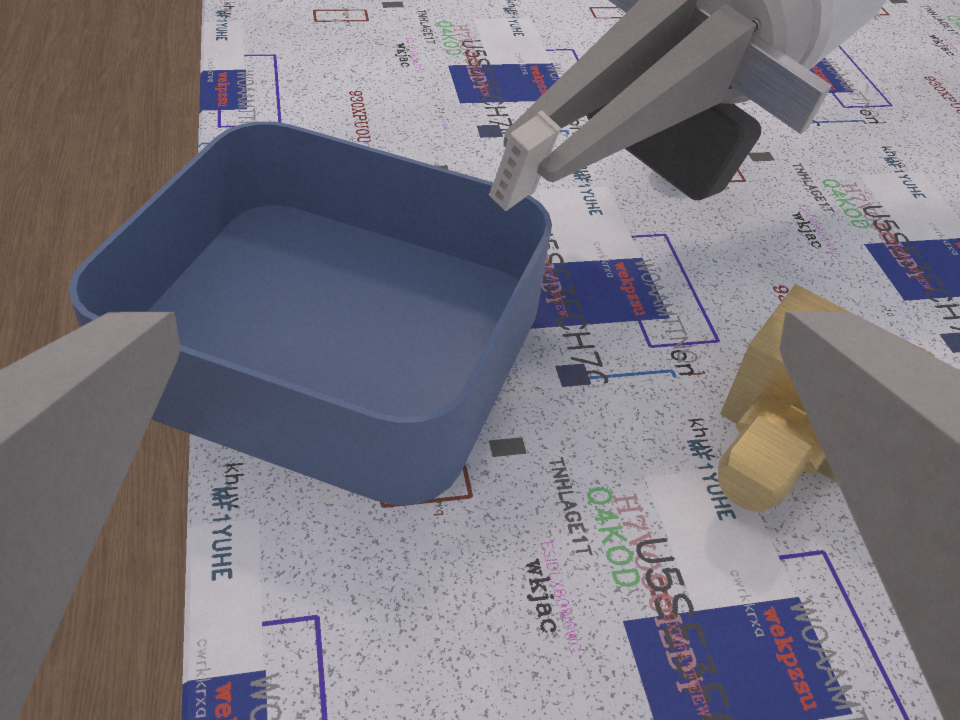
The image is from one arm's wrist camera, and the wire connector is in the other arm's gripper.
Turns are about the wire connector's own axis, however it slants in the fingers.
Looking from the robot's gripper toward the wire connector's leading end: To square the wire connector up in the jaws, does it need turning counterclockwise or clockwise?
Clockwise
